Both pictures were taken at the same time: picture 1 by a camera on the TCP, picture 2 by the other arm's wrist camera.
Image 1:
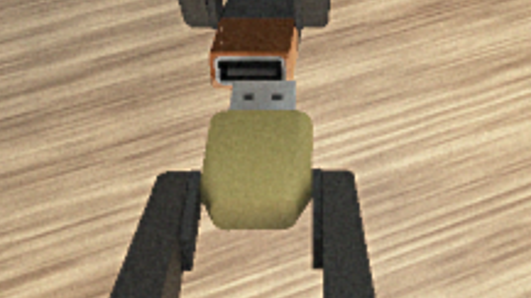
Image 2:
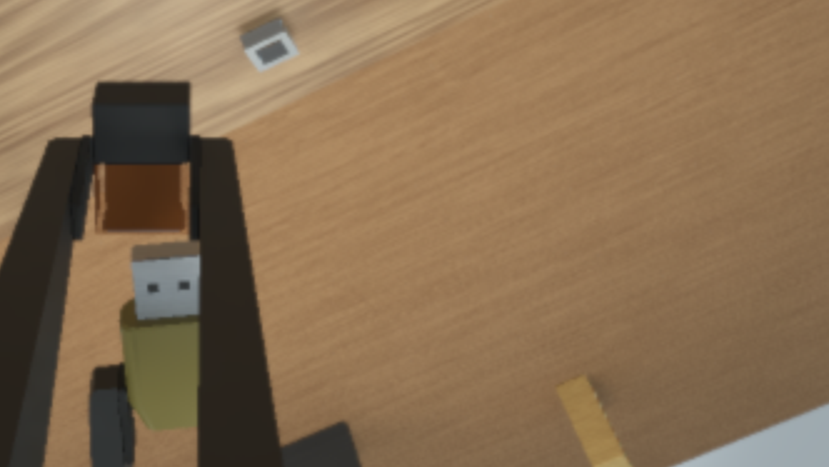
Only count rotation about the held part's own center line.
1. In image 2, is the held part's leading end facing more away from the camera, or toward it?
Toward
